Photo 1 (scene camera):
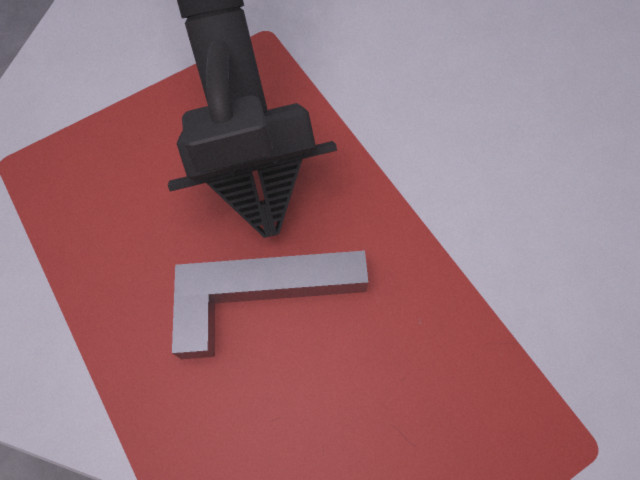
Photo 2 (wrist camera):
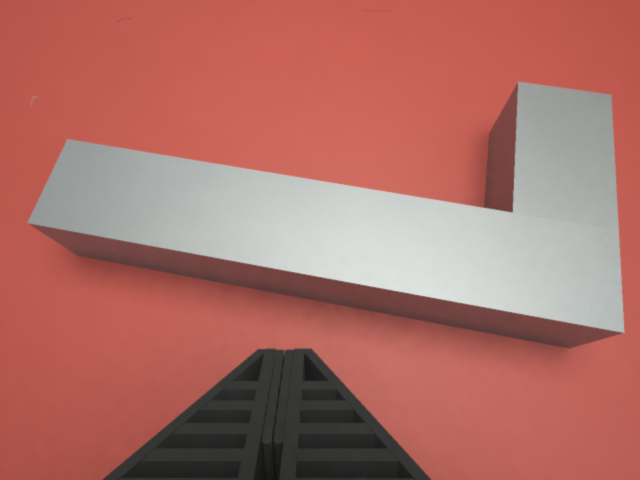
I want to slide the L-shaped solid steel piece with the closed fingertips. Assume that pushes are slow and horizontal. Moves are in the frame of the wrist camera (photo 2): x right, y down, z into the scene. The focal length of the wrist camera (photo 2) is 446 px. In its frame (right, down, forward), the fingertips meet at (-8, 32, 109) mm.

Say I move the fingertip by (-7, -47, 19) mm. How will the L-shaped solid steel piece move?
It slides, and turns clockwise by about 20° (seen from above).

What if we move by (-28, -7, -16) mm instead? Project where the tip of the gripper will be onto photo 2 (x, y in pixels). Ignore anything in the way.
(146, 362)
